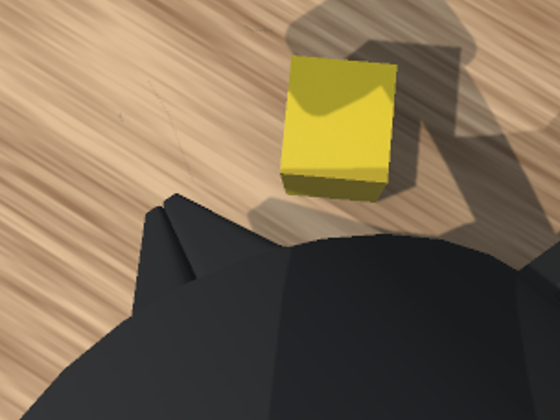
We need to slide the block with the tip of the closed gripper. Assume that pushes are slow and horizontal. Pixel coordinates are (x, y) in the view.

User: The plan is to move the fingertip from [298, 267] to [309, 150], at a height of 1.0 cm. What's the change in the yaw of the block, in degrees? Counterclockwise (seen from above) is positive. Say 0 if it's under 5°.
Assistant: -24

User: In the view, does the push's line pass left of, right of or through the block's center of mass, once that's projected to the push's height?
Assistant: Left of it

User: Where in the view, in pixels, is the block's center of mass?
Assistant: [337, 135]

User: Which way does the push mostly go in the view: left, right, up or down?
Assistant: up
